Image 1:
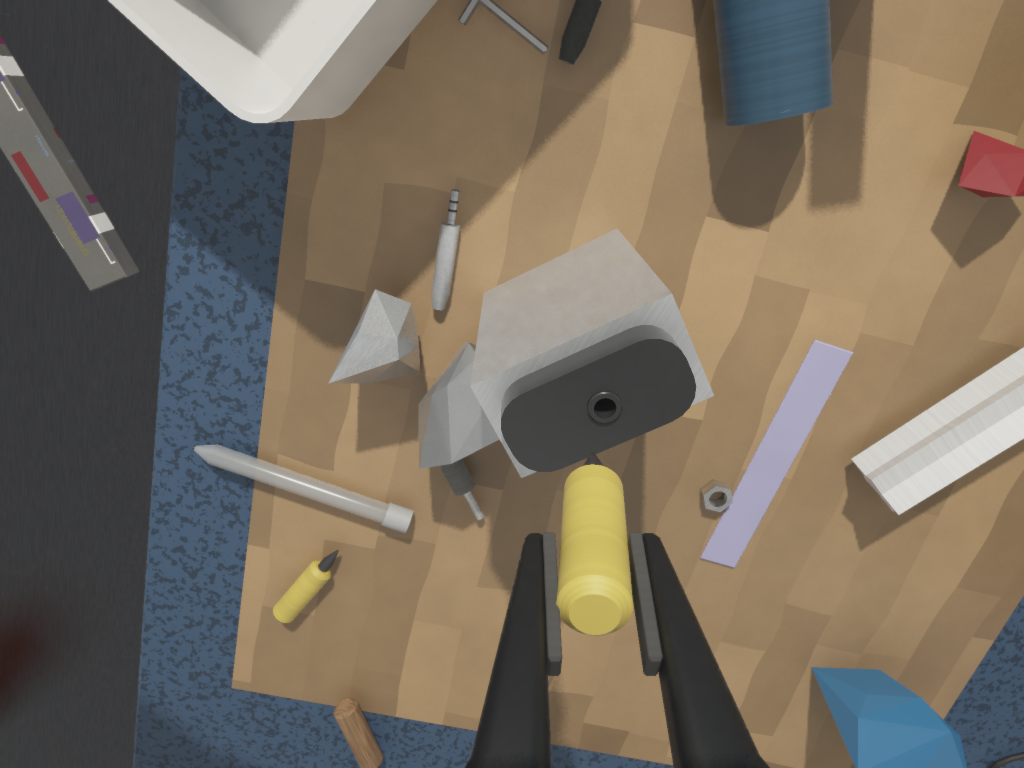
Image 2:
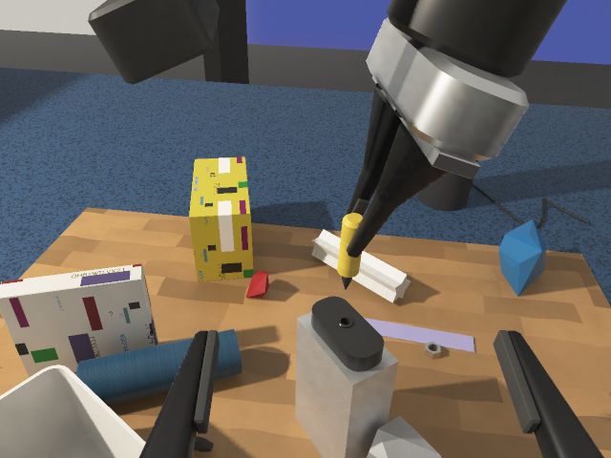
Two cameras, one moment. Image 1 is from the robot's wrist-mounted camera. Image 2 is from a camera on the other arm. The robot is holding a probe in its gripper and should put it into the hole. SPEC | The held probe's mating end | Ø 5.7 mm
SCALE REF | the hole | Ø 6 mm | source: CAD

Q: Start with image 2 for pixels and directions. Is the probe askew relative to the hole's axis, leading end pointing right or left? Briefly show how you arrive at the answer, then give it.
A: Leading end at (345, 289)
50 mm back along its center line: (354, 220)
If it were straight, that would be at (352, 214)
The difference has a component of 3.1 px right
At about 2.0 px/mm, that's 3.1 / 2.0 = 1.6 mm
Its rear end leans asin(1.6 / 50) = 2° that way, so its leading end points left
=> Left

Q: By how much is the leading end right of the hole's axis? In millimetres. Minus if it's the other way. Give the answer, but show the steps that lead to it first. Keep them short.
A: Leading end at (345, 289), hole at (345, 321)
Gap along the axis ≈ 31.9 mm
Pushed straight in, it lands at (342, 329)
Its miss has a component of 2.6 px left
Scale that way ≈ 1.66 px/mm
Offset = 2.6 / 1.66 = 1.6 mm
=> -1.6

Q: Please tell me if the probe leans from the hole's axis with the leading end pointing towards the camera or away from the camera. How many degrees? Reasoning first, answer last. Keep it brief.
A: Leading end at (345, 289)
50 mm back along its center line: (354, 220)
If it were straight, that would be at (352, 214)
The difference has a component of 5.3 px towards the camera
At about 1.07 px/mm, that's 5.3 / 1.07 = 5.0 mm
Its rear end leans asin(5.0 / 50) = 6° that way, so its leading end points away from the camera
=> 6° away

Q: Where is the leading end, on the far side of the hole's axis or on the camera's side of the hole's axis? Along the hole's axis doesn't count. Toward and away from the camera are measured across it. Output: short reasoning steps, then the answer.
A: Image 2: leading end at (345, 289), hole at (345, 321)
Image 1: leading end at (593, 454), hole at (605, 408)
Let g be the gap along the axis, d the offset away from image 2's camera, and s the offset to the right in image 2
s ≈ -1.6 mm
In image 2 it looks 17.6 mm out along the axis: 0.71 g + 0.7 d = 17.6
In image 1 it looks -5.5 mm across the axis (right is positive): 0.85 d - 0.52 s = -5.5
Solving: g = 32.1 mm, d = -7.4 mm
=> Camera's side

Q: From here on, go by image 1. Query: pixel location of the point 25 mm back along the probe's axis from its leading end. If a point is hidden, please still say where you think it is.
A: (593, 517)

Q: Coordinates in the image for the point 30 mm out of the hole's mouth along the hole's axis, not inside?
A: (621, 462)

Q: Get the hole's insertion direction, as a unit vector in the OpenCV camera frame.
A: [0.00, -0.38, 0.93]

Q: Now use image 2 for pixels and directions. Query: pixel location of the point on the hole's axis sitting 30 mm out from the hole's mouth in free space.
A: (348, 283)

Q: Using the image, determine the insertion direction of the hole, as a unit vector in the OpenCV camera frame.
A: [-0.02, 0.83, 0.55]

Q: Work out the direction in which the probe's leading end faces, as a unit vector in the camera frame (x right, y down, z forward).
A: [-0.03, 0.77, 0.64]

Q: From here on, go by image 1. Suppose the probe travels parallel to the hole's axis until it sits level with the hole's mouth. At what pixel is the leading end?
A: (580, 397)
